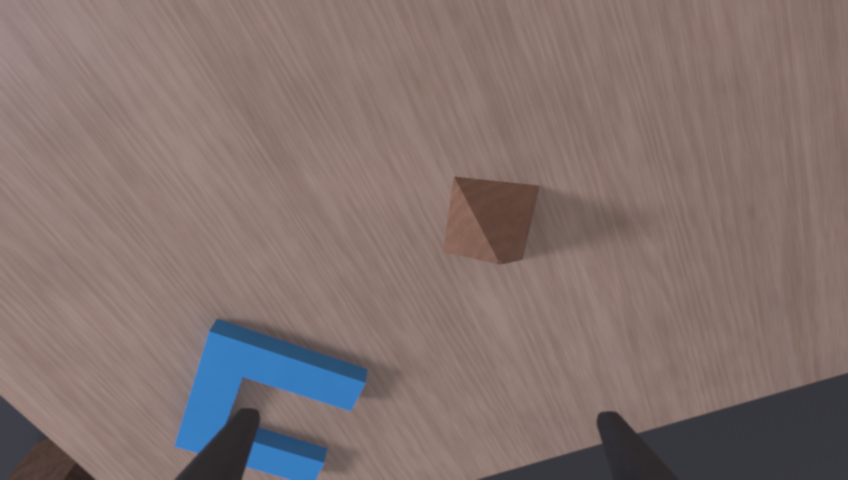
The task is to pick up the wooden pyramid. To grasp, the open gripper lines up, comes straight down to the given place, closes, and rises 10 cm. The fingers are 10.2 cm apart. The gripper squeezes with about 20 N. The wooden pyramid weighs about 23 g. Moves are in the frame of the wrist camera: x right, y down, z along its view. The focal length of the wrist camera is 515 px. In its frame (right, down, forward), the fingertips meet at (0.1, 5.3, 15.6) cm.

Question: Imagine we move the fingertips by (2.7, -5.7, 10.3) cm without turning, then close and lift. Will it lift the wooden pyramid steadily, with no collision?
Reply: No

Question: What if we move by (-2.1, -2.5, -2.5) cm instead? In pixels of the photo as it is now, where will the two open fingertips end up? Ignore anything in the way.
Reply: (147, 351) and (549, 354)
